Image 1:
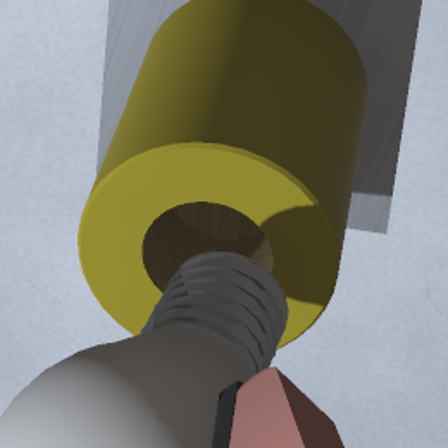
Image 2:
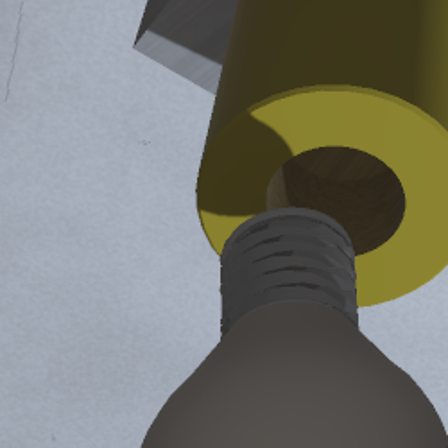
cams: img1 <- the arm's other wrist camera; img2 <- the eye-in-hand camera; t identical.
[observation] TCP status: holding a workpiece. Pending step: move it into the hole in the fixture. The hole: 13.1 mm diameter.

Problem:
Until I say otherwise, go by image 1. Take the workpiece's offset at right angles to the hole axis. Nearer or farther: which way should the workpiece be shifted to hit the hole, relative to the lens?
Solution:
Farther

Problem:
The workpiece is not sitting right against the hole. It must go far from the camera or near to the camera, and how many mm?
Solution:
Far from the camera, by 2.0 mm.

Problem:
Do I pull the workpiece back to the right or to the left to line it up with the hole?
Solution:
left

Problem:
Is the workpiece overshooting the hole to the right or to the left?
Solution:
right

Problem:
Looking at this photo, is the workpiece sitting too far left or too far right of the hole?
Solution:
It's sitting too far right.

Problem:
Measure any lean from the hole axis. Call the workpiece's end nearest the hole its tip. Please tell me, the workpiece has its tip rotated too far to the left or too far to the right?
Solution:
Too far to the right.

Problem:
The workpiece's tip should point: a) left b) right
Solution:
a
